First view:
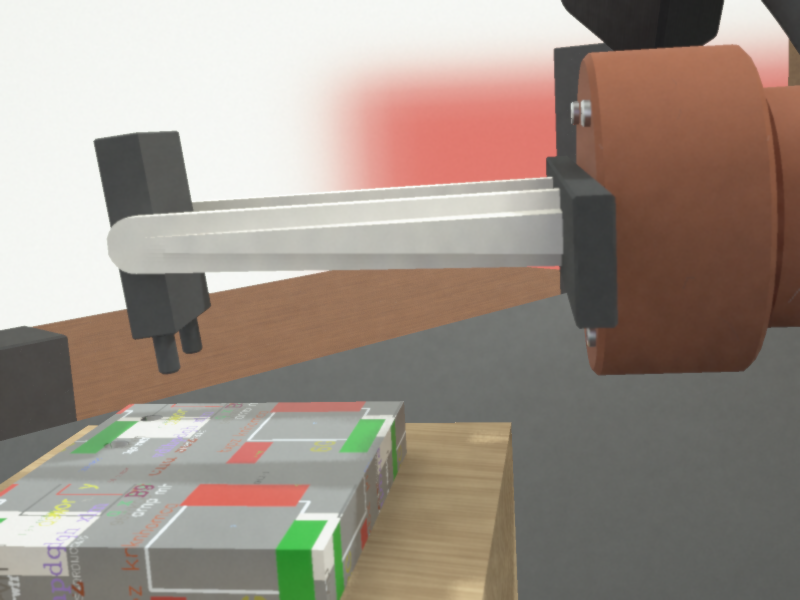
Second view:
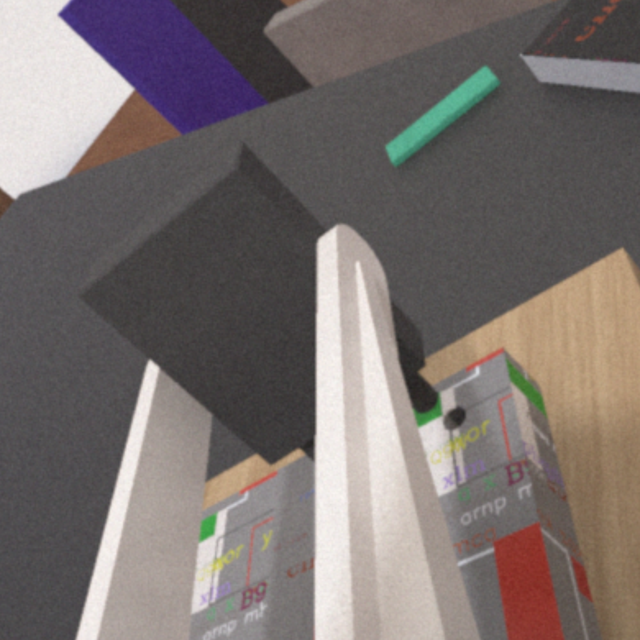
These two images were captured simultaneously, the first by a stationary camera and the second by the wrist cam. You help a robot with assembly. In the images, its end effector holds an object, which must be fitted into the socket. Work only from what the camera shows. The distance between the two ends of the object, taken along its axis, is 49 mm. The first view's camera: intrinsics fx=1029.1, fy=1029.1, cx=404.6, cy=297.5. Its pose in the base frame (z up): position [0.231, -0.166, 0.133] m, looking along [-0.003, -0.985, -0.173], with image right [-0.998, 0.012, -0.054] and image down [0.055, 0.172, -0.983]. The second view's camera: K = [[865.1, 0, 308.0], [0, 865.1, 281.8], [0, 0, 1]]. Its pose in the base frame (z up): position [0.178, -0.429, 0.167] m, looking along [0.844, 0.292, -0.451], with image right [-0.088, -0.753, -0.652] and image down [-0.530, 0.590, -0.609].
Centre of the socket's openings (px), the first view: (134, 430)
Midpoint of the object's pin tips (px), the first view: (182, 361)
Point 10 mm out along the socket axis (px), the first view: (129, 386)
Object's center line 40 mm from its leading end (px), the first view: (147, 178)
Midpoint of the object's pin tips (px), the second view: (381, 434)
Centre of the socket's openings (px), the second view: (410, 440)
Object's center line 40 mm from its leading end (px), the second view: (205, 264)
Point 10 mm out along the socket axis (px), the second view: (375, 410)
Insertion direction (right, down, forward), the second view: [0.65, 0.61, 0.45]
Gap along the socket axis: 14.2 mm
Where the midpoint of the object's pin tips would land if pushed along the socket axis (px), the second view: (434, 479)
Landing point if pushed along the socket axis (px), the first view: (188, 424)
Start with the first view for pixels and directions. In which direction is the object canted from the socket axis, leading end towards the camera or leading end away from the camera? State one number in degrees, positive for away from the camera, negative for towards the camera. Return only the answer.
-2
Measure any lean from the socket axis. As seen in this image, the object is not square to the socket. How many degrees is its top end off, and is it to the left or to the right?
5 degrees, to the left
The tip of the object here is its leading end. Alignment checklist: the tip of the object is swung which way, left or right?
right
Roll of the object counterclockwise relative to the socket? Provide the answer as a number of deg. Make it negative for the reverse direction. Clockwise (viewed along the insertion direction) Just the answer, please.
6
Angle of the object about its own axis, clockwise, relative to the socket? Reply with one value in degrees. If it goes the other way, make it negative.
-6
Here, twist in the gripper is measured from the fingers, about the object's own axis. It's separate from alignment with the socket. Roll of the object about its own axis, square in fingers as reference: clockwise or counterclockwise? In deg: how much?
Counterclockwise, 3°
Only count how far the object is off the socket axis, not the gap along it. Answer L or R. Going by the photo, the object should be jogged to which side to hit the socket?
L
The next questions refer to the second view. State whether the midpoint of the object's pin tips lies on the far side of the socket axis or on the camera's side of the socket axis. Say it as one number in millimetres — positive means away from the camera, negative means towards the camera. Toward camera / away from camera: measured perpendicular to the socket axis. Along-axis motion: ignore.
-11.2
